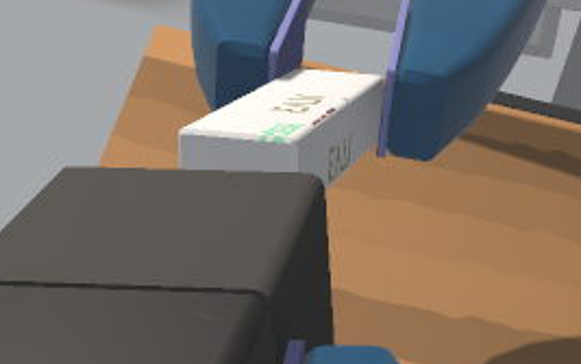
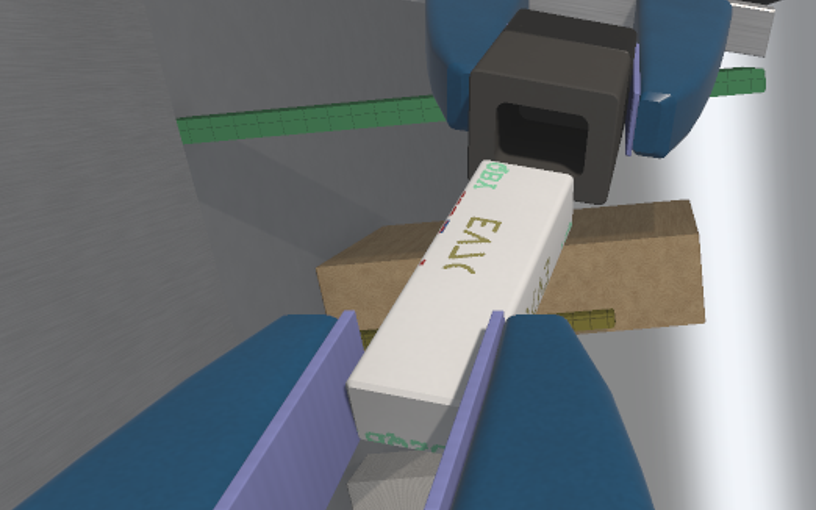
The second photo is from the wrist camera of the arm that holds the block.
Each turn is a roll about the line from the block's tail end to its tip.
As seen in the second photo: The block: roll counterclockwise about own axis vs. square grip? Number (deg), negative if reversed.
-6
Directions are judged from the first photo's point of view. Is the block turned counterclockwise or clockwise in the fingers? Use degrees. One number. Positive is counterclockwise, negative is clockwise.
+6
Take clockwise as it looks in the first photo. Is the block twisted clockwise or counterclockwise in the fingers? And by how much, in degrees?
counterclockwise, 6°
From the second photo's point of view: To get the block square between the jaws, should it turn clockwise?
no
